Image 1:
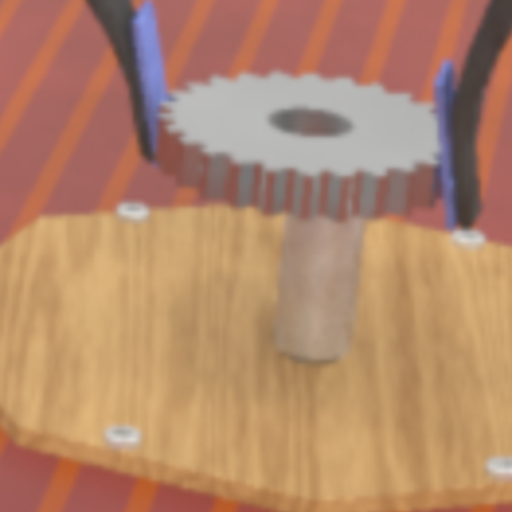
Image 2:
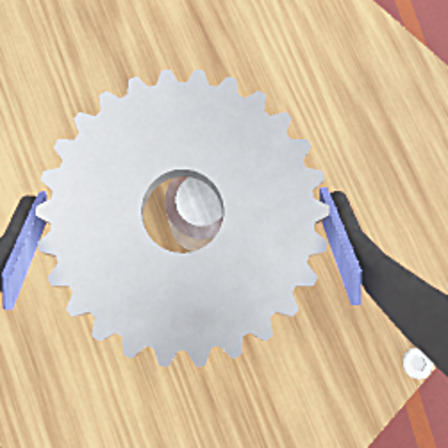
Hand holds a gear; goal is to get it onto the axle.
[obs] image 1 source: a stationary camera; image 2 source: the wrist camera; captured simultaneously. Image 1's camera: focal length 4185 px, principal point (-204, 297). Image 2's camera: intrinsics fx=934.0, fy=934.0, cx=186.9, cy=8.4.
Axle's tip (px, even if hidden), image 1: (330, 167)
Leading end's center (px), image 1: (305, 167)
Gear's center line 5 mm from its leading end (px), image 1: (308, 138)
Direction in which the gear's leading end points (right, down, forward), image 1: [-0.05, 0.92, 0.38]
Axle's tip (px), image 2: (201, 199)
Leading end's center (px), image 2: (183, 216)
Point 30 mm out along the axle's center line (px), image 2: (202, 171)
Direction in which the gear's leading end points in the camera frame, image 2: [0.01, 0.33, 0.94]
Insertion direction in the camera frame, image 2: [0.01, 0.33, 0.94]
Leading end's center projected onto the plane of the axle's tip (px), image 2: (183, 216)
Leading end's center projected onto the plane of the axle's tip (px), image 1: (305, 168)

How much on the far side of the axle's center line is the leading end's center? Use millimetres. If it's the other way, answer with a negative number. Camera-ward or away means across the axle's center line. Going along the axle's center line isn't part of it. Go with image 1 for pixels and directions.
-1.6

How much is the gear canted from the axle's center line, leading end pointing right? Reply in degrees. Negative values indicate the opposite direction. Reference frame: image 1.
0

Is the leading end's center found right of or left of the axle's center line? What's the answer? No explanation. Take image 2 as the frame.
Left

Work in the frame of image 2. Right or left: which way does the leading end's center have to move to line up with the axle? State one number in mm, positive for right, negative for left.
3.3
